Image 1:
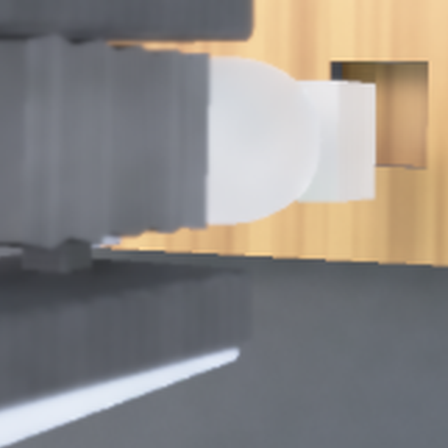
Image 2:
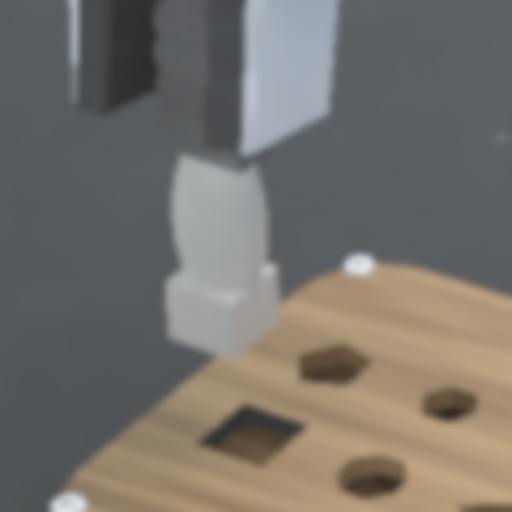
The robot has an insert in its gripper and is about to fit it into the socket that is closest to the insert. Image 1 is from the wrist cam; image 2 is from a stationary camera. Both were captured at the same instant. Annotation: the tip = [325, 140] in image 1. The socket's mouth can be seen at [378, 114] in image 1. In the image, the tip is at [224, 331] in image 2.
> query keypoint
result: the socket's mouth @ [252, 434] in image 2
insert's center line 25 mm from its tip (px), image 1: [213, 140]
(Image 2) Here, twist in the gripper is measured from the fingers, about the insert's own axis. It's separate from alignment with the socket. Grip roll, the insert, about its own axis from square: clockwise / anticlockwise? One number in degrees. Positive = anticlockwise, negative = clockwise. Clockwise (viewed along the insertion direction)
0.0
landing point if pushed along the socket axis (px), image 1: [391, 136]
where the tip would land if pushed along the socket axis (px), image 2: [232, 435]
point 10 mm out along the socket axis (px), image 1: [346, 114]
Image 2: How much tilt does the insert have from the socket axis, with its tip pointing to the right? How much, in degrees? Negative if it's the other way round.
-1.5
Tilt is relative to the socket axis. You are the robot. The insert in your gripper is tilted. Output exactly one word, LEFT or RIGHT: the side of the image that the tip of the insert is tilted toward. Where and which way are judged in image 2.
LEFT
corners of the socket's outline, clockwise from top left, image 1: [329, 61], [428, 61], [427, 168], [328, 165]
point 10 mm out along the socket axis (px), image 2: [249, 384]
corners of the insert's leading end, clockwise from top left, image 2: [171, 338], [216, 303], [276, 324], [232, 360]
